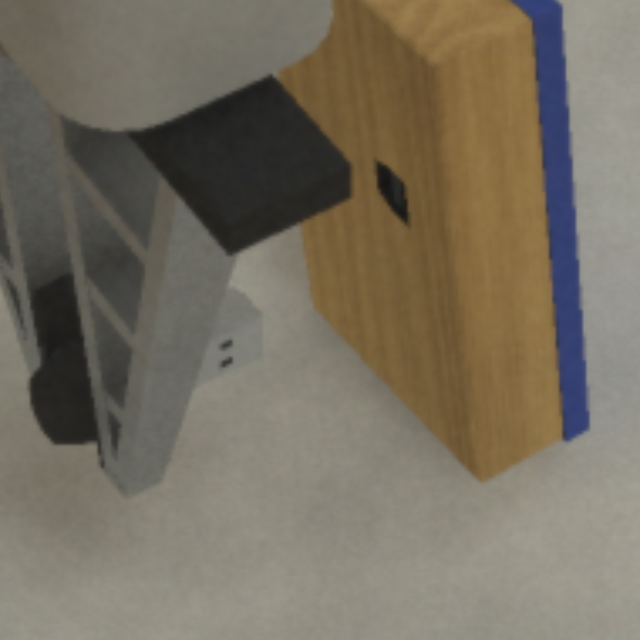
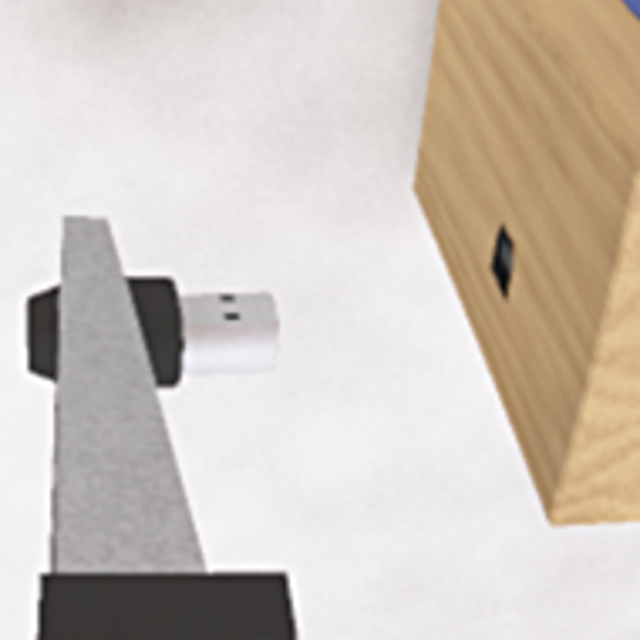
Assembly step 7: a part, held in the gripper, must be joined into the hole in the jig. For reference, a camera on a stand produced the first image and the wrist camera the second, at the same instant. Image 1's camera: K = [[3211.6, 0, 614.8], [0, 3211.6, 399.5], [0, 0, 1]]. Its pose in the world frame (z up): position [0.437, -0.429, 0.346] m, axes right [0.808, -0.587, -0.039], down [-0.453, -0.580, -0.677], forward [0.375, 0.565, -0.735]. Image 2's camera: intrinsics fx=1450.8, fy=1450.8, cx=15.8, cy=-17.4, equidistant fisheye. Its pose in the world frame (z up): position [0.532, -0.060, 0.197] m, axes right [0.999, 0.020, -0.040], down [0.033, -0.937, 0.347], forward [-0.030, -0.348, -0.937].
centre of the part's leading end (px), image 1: (249, 318)
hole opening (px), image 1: (392, 190)
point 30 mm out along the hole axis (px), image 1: (201, 288)
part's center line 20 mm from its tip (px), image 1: (114, 379)
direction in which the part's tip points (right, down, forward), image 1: [0.81, -0.40, 0.44]
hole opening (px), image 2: (503, 259)
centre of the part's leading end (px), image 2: (271, 328)
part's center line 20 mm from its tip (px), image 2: (110, 333)
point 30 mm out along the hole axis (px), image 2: (265, 258)
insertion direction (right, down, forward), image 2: [1.00, 0.03, -0.03]
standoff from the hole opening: 28.4 mm
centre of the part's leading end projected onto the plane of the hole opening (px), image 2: (492, 328)
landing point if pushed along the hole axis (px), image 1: (430, 223)
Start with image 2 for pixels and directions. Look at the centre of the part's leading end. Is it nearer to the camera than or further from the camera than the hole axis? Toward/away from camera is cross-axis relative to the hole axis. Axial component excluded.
further
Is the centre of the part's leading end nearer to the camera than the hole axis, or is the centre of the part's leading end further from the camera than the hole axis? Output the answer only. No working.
further
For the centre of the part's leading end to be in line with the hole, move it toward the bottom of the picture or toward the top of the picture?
up
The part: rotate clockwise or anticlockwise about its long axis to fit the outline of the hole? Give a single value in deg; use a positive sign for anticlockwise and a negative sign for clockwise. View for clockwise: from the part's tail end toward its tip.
7
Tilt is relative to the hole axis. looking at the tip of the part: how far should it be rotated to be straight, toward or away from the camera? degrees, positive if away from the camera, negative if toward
-4°
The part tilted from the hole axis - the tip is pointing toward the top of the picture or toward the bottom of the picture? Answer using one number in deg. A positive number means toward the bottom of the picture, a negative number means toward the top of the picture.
-3
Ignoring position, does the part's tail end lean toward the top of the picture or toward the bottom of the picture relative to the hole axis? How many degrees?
3° down
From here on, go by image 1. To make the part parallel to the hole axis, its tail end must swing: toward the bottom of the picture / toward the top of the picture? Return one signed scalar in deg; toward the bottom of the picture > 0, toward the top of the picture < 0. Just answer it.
3
